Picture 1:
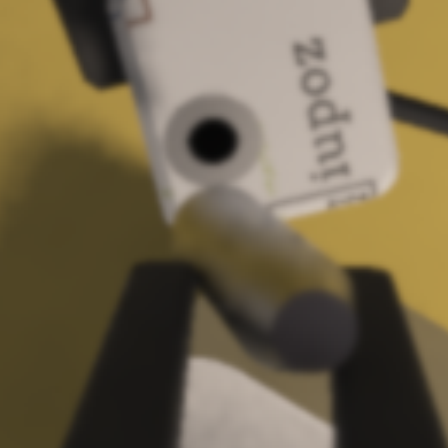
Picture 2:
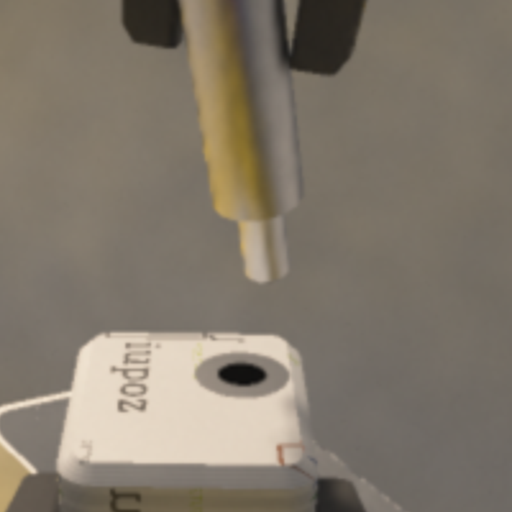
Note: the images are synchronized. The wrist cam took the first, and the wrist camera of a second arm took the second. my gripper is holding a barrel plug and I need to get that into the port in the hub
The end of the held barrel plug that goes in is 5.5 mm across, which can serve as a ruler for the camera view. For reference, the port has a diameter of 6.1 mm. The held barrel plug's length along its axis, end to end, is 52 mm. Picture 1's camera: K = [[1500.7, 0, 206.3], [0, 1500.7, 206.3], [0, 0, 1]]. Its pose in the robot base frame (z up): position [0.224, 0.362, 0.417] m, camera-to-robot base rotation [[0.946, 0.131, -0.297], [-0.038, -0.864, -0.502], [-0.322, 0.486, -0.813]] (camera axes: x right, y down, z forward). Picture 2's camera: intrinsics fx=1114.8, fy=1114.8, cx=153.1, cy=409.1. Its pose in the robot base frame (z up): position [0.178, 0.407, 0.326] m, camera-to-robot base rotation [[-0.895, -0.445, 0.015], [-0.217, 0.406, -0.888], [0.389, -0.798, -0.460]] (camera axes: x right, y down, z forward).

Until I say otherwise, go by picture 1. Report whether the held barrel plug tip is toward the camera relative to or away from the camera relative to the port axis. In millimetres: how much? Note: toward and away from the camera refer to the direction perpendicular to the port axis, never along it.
3.8 mm away
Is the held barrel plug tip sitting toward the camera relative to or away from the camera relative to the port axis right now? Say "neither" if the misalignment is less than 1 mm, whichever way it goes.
Away
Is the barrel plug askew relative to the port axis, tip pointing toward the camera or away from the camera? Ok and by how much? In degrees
13 degrees away
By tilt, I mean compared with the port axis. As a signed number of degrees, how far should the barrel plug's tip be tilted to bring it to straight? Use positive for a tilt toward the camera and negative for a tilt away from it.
+13°
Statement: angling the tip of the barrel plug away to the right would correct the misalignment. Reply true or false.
true
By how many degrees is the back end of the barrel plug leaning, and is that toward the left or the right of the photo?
8°, toward the right.
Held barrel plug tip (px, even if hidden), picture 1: (202, 216)
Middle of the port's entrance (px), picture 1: (213, 141)
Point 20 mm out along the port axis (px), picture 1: (224, 212)
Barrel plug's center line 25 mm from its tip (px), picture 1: (246, 261)
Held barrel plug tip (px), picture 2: (268, 273)
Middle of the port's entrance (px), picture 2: (242, 374)
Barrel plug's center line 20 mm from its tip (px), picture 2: (248, 124)
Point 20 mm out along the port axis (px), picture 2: (248, 219)
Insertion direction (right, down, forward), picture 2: [0.00, 0.86, 0.51]
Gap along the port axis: 11.9 mm
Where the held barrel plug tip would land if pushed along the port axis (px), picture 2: (263, 361)
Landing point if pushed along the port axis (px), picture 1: (196, 174)
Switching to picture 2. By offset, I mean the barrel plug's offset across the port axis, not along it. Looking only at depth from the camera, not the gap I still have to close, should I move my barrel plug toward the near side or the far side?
Toward the near side.
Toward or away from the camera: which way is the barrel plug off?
Away from the camera
